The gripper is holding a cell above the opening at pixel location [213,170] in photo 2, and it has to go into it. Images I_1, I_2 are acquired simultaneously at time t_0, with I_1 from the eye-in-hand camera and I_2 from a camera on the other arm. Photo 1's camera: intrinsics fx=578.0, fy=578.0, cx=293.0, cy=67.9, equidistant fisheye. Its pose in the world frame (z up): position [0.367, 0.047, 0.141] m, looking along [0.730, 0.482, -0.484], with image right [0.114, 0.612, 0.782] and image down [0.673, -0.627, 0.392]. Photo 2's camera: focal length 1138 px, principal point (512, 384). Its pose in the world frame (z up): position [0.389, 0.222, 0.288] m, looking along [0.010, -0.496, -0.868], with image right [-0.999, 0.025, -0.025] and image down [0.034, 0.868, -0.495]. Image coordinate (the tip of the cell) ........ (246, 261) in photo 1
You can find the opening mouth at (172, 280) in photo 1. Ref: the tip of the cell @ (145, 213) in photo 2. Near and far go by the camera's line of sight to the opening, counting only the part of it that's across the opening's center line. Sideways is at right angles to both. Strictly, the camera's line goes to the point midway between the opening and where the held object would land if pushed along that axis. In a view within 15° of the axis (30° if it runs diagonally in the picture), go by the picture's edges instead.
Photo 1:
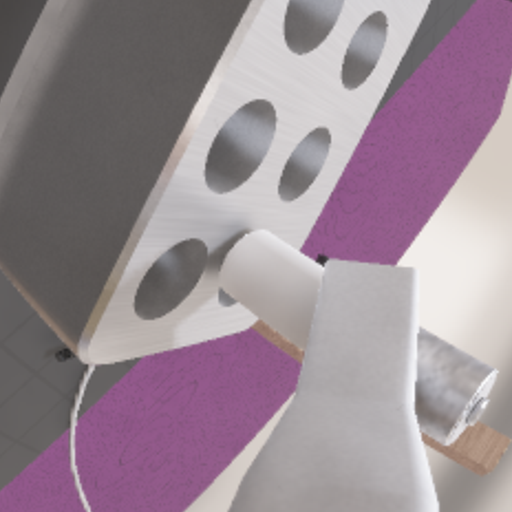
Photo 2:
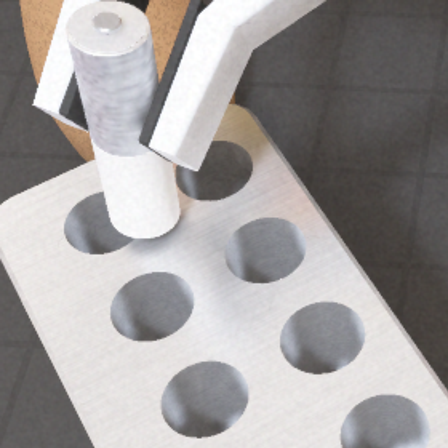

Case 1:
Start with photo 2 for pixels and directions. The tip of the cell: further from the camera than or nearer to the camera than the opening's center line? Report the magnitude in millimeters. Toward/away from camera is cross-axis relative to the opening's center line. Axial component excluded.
Nearer, 6.8 mm
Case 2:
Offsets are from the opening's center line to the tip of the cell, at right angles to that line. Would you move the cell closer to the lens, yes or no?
No
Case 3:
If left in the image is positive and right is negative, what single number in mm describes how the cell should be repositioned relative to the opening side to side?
-17.0 mm
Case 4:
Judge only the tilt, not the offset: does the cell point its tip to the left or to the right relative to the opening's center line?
Left
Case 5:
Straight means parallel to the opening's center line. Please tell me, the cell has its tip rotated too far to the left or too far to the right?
Too far to the left.
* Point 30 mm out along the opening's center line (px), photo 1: (315, 388)
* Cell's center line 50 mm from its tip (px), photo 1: (473, 409)
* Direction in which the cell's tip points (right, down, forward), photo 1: [-0.73, -0.30, 0.62]
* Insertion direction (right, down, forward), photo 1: [-0.78, -0.39, 0.48]
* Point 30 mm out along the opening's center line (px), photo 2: (175, 69)
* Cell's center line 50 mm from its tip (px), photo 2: (107, 26)
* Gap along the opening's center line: 2.3 mm
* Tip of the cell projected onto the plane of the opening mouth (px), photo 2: (148, 220)
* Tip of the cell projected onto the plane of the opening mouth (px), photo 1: (237, 254)
